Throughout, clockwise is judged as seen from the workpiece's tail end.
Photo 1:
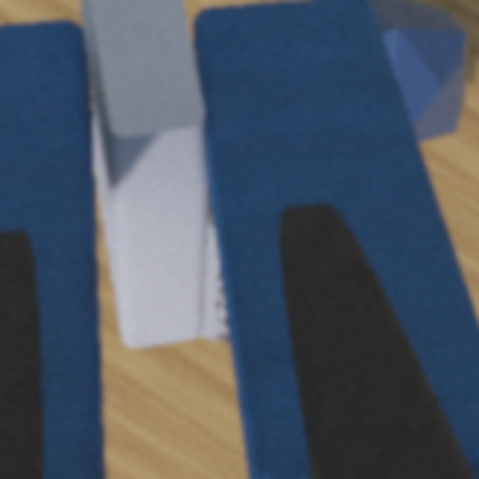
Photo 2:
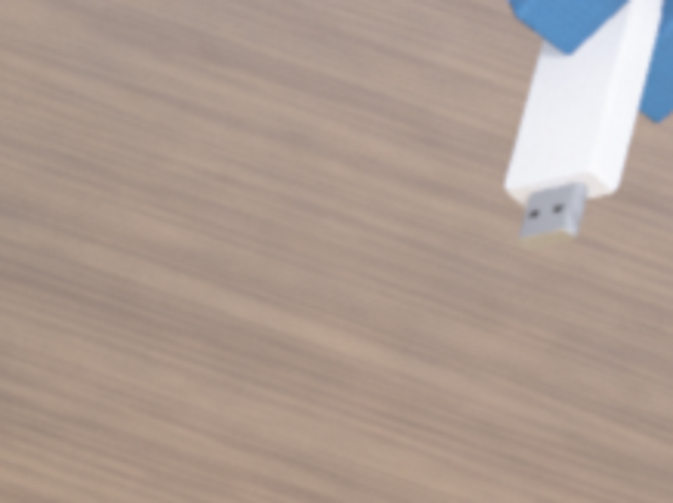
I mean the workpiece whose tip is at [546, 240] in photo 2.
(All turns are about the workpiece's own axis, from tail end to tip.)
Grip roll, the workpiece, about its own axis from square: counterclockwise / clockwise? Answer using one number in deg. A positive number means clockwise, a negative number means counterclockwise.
-4.4

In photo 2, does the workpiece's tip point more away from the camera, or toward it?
Toward

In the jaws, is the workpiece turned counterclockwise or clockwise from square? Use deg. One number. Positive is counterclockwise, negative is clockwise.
4.4
